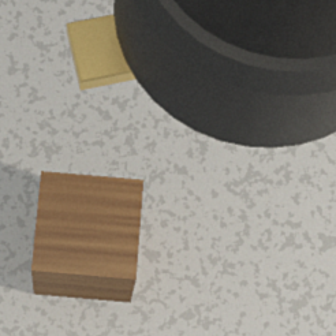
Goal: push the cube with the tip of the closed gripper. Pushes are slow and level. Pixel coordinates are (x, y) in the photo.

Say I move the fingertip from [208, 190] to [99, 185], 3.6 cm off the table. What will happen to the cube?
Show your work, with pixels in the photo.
In the photo, it goes mostly left.
The center of mass is at [87, 238]. Projected to the push's height, it's at [87, 230].
The push's line passes above the center of mass.
Pushing left, above the center of mass, turns it counterclockwise.
Answer: It slides, and turns counterclockwise by about 40° (seen from above).
